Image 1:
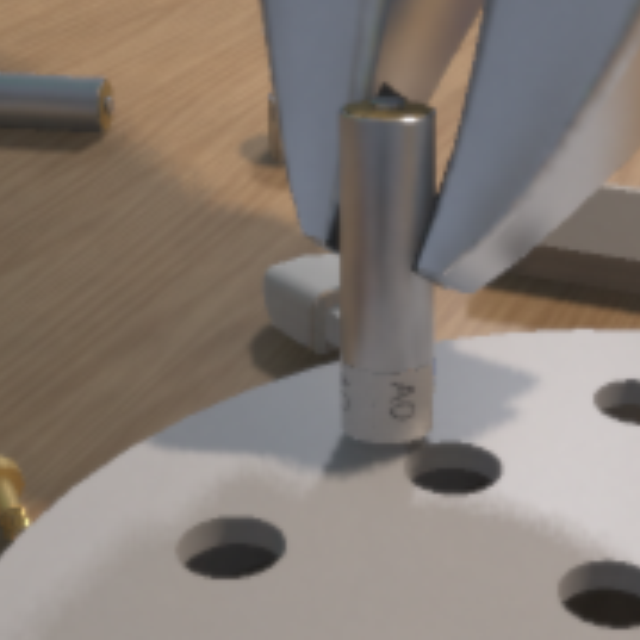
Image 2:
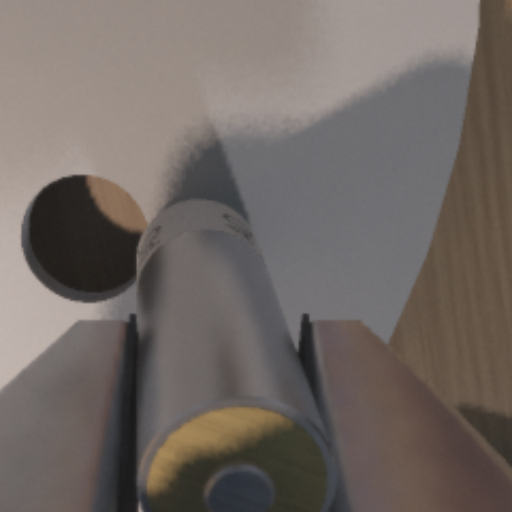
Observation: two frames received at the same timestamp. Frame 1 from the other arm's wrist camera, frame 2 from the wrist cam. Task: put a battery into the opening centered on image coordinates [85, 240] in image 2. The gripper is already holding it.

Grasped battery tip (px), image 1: [387, 427]
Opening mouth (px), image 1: [453, 467]
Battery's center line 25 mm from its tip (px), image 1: [387, 273]
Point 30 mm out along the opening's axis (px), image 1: [458, 289]
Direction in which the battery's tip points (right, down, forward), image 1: [-0.03, 0.93, 0.35]
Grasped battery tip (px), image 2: [198, 259]
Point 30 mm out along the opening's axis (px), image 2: [42, 310]
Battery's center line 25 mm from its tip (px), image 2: [213, 345]
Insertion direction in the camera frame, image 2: [0.00, -0.38, 0.93]
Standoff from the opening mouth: 1.8 mm
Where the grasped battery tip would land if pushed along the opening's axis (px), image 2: [198, 255]
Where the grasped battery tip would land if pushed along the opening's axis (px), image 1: [387, 437]

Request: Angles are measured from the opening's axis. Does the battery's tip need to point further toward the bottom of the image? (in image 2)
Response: Yes

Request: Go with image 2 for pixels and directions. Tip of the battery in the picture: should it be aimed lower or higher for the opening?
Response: lower

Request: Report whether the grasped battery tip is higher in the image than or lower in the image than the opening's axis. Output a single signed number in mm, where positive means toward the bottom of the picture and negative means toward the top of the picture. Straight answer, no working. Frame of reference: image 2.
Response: 1.8

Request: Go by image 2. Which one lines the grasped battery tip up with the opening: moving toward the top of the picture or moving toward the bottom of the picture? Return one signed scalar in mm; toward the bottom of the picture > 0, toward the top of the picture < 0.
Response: -1.8

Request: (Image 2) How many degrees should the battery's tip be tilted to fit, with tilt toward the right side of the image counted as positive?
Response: 4°

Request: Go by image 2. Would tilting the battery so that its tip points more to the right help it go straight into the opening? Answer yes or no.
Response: yes

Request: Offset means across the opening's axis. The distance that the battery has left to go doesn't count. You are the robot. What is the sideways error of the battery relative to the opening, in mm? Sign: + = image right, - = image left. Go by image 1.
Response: -10.2 mm

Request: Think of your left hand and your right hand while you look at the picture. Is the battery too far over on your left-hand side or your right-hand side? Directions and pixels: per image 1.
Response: It's too far over on the left-hand side.
